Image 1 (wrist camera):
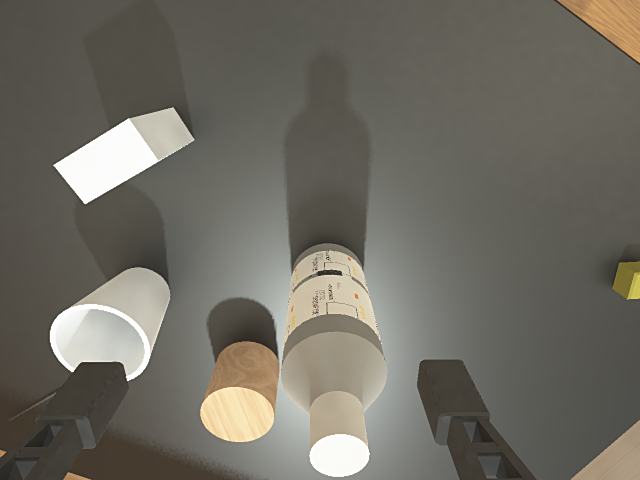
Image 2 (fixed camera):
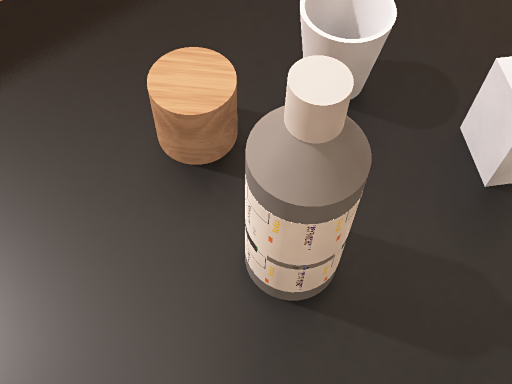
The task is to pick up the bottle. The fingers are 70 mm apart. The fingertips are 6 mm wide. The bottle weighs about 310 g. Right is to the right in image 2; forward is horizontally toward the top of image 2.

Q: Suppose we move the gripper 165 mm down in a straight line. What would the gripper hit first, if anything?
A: Nothing
